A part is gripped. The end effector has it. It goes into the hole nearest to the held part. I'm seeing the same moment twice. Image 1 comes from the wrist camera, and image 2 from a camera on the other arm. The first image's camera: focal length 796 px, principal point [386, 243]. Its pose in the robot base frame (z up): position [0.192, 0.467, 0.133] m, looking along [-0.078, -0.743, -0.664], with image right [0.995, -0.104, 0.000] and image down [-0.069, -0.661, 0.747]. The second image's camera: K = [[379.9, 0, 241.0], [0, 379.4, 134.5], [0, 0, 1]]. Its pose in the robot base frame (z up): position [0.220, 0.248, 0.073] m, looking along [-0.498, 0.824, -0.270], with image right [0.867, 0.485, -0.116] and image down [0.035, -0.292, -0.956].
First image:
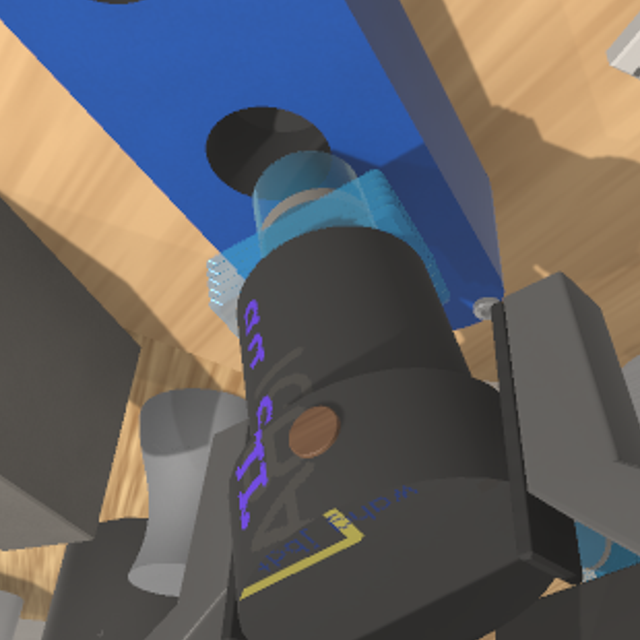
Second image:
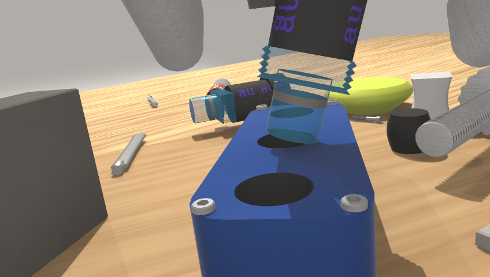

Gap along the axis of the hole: 3.7 mm
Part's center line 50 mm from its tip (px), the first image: [363, 410]
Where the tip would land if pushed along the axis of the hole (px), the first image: [308, 181]
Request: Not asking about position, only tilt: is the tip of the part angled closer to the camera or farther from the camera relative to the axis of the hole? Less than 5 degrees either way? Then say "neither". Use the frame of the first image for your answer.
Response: Farther
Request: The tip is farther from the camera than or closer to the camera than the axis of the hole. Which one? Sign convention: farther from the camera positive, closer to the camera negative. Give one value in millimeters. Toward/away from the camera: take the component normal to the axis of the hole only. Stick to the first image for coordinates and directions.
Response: 4.7
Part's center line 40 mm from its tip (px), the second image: [316, 21]
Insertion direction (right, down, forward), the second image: [0.12, 0.96, 0.27]
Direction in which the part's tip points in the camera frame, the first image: [-0.22, -0.59, 0.77]
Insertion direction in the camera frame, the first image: [0.00, -0.75, 0.66]
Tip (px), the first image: [306, 195]
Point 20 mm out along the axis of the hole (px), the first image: [256, 242]
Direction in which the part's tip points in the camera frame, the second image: [-0.17, 0.95, 0.25]
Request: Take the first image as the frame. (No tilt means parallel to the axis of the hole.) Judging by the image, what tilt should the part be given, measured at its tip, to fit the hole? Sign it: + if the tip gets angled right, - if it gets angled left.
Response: 11°
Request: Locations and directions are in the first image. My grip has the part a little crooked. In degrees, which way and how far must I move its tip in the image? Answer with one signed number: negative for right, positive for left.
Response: -11°
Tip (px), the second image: [291, 135]
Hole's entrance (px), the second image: [285, 139]
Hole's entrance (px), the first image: [269, 156]
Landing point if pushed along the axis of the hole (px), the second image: [292, 145]
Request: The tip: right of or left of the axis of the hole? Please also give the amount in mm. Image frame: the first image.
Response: Right, 7.3 mm
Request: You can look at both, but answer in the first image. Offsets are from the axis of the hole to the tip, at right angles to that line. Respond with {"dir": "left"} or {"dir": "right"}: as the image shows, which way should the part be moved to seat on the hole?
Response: {"dir": "left"}
